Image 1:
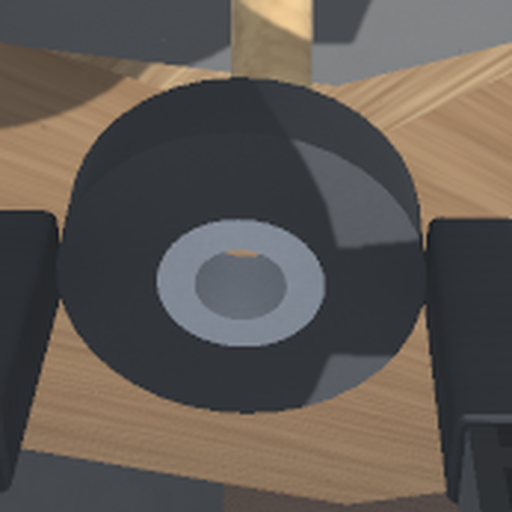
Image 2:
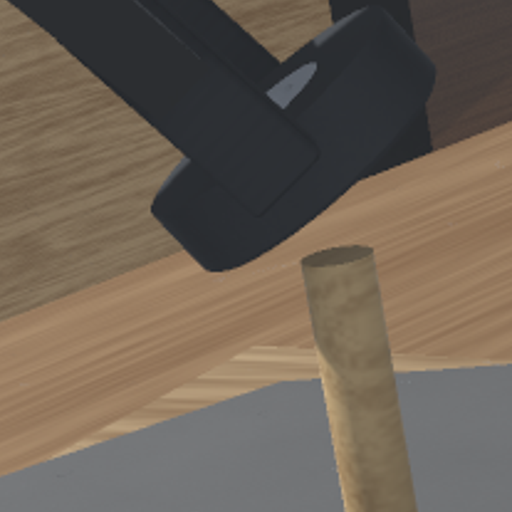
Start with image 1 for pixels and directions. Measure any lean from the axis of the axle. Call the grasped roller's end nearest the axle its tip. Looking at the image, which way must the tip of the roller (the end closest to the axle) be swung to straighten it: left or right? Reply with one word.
left

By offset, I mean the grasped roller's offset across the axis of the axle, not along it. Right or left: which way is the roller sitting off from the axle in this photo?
left

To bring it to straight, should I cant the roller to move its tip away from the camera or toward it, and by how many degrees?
Tip toward the camera, 31°

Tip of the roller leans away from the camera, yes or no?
Yes
